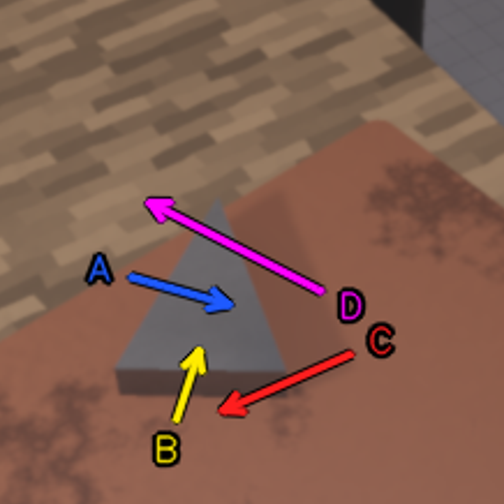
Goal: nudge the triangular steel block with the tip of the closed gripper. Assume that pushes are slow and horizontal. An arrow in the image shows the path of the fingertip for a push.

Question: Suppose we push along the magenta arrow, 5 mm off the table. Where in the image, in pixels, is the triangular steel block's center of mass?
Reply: (208, 322)

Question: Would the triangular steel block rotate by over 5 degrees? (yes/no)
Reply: yes
